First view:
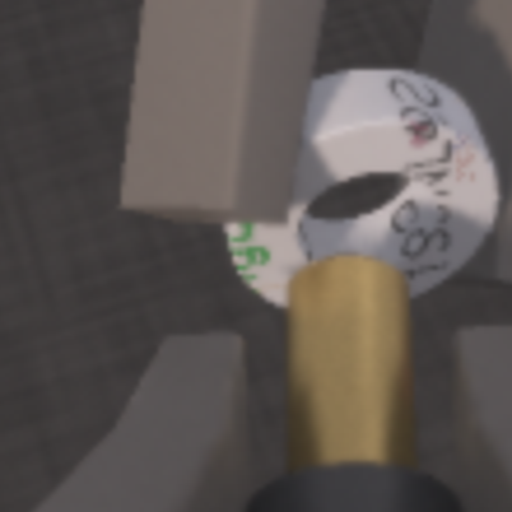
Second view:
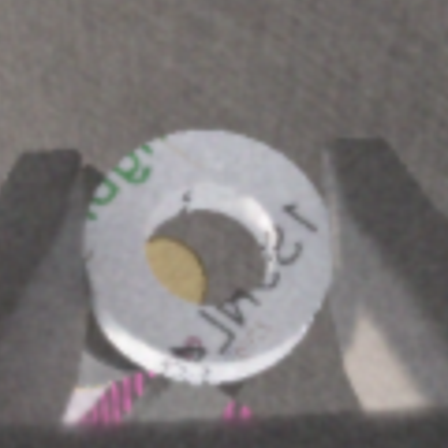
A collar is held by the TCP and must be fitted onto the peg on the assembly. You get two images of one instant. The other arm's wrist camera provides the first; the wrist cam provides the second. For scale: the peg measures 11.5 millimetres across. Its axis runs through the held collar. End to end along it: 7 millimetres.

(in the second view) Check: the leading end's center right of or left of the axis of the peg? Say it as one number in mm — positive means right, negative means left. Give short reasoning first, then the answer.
Leading end at (203, 267), peg at (162, 282)
Gap along the axis ≈ 8.8 mm
Pushed straight on, it lands at (189, 276)
Its miss has a component of 27.5 px right
Scale that way ≈ 8.41 px/mm
Offset = 27.5 / 8.41 = 3.3 mm
=> 3.3

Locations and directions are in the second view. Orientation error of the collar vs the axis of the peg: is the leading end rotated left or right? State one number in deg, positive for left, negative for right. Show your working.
Leading end at (203, 267)
10 mm back along its center line: (212, 235)
If it were straight, that would be at (221, 255)
The difference has a component of 8.5 px left
At about 9.36 px/mm, that's 8.5 / 9.36 = 0.9 mm
Its rear end leans asin(0.9 / 10) = 5° that way, so its leading end points right
=> -5

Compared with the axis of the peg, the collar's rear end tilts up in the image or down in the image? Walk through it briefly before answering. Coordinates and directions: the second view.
Leading end at (203, 267)
10 mm back along its center line: (212, 235)
If it were straight, that would be at (221, 255)
The difference has a component of 20.8 px up in the image
At about 9.41 px/mm, that's 20.8 / 9.41 = 2.2 mm
Its rear end leans asin(2.2 / 10) = 13° that way, so its leading end points down in the image
=> up
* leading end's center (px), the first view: (367, 223)
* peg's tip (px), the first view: (347, 284)
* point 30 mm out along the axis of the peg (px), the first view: (341, 43)
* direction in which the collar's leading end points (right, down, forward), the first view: [0.24, 0.70, -0.68]
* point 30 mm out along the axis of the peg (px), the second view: (211, 247)
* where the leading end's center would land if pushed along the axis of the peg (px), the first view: (369, 299)
